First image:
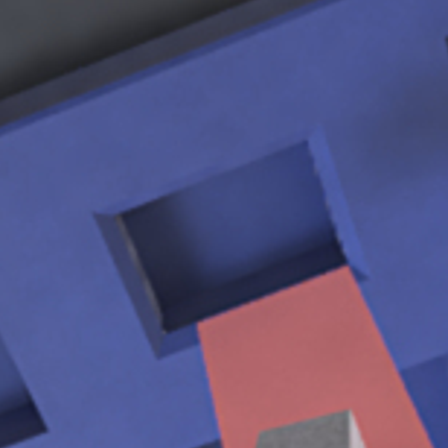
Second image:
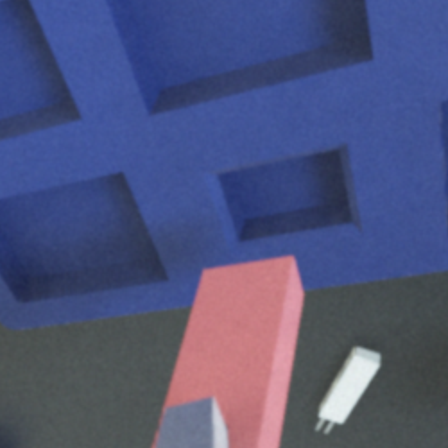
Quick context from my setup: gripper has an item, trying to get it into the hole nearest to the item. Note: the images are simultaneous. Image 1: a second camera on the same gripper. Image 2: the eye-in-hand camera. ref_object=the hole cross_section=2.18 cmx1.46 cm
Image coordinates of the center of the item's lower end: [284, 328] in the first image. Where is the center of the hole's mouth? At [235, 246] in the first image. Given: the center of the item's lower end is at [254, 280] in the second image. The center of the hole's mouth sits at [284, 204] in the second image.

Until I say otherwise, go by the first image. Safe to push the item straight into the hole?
Yes. It's lined up and straight, so guide it straight in.
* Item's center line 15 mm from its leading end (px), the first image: [309, 401]
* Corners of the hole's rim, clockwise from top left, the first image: [113, 221], [309, 144], [351, 270], [165, 341]
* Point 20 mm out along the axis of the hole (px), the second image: [269, 275]
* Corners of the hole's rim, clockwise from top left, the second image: [215, 179], [338, 154], [352, 228], [237, 247]
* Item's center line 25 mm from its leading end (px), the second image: [228, 392]
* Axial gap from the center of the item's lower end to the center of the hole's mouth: 21.6 mm
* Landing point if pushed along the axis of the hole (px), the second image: [271, 202]
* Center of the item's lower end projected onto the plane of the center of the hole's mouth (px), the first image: [256, 245]
